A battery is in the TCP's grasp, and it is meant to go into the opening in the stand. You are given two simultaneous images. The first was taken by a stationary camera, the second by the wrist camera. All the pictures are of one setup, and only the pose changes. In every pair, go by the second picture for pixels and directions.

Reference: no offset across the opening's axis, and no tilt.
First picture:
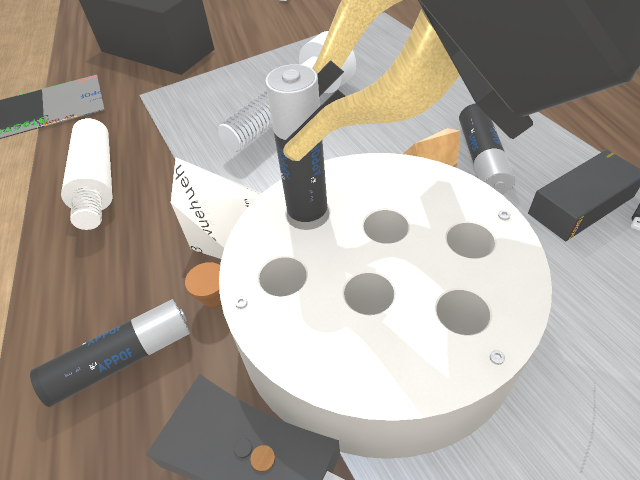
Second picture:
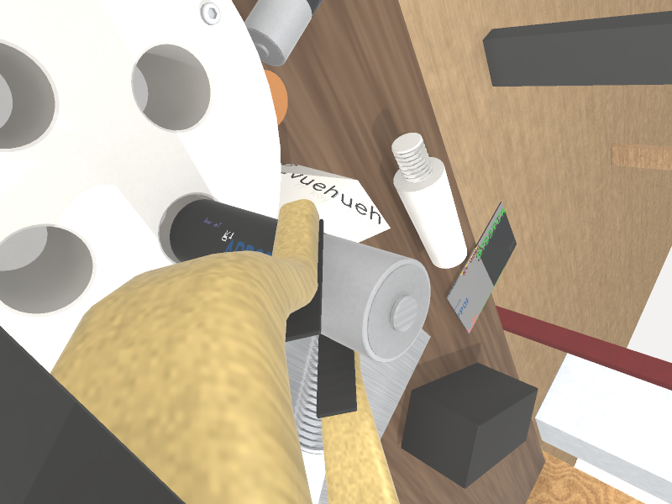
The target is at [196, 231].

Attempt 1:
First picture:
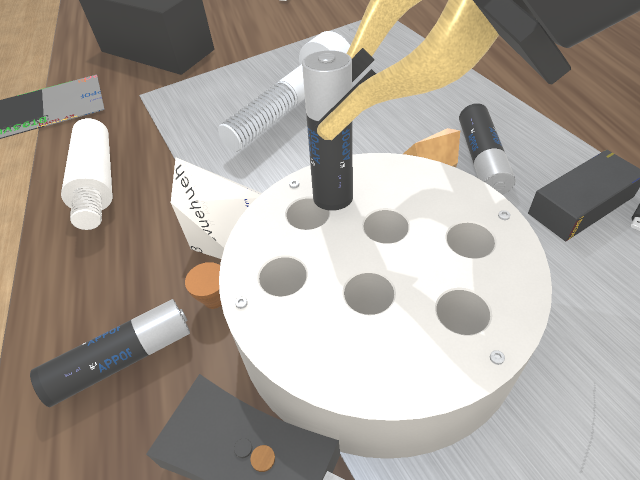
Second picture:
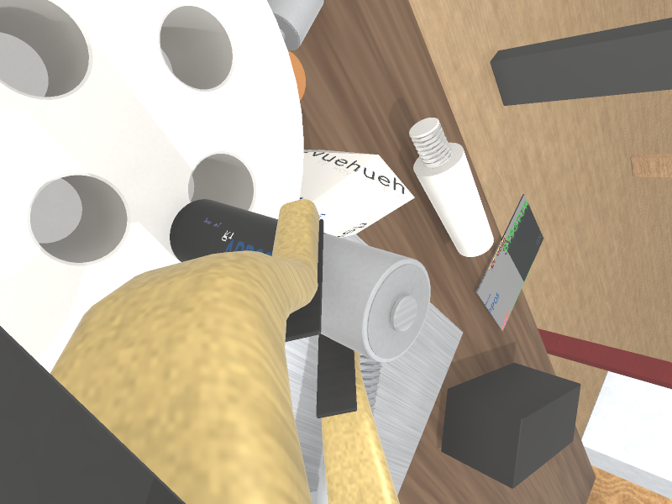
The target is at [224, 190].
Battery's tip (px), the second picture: [202, 233]
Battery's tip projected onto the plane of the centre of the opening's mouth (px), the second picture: [199, 232]
